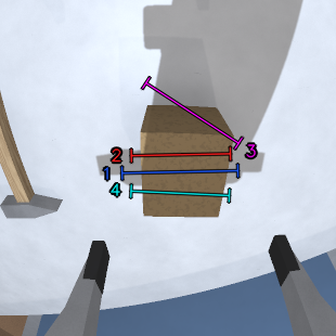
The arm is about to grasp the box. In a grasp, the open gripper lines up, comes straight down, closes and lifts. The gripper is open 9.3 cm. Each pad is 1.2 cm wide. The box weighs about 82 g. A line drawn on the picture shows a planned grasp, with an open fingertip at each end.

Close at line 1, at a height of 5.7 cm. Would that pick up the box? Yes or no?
Yes
